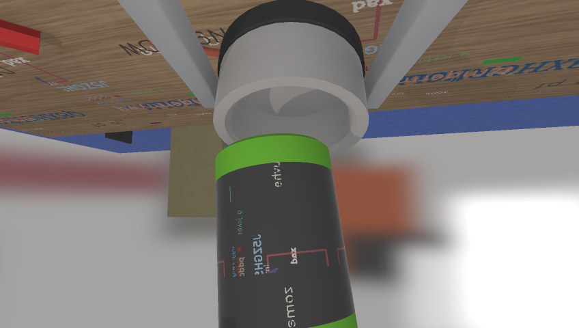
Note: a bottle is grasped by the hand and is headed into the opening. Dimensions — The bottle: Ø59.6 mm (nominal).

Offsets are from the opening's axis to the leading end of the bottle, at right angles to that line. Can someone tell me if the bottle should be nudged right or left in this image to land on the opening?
It should be nudged right.
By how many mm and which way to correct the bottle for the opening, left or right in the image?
9.1 mm right
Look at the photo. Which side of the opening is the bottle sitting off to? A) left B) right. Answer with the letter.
A
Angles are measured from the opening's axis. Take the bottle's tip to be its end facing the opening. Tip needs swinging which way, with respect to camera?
Away from the camera.
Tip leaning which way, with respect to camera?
Toward the camera.
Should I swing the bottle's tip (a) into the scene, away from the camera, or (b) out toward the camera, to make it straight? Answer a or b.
a
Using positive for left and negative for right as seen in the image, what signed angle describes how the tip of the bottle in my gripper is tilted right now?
7°
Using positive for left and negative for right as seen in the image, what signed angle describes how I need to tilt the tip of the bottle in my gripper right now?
-7°
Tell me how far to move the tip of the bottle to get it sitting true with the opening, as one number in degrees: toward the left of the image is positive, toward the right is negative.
-7°
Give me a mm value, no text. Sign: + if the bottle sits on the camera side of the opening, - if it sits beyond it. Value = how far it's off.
-13.3
